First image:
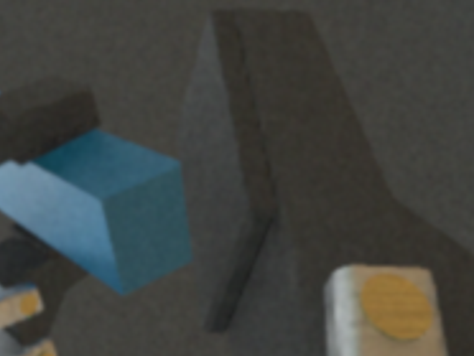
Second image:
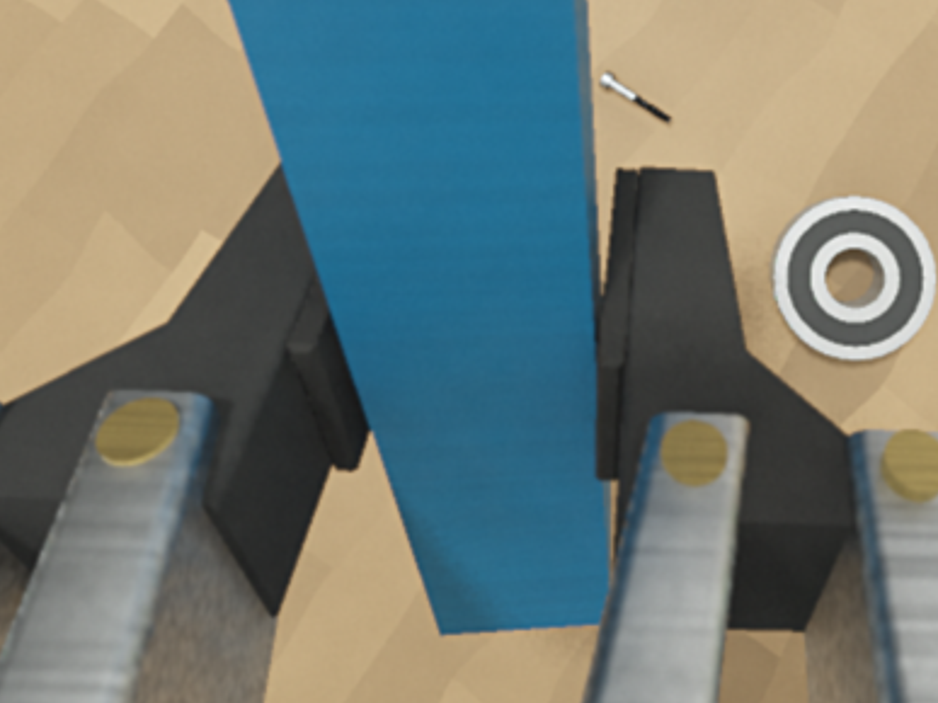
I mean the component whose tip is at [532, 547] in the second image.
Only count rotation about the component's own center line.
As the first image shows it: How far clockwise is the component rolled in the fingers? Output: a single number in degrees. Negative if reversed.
4

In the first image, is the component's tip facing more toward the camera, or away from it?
toward

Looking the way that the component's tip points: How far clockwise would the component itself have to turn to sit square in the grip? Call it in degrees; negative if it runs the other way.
4

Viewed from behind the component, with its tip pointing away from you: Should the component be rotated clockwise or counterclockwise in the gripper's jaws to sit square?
clockwise

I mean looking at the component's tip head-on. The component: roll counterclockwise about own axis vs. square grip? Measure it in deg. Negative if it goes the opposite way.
-4
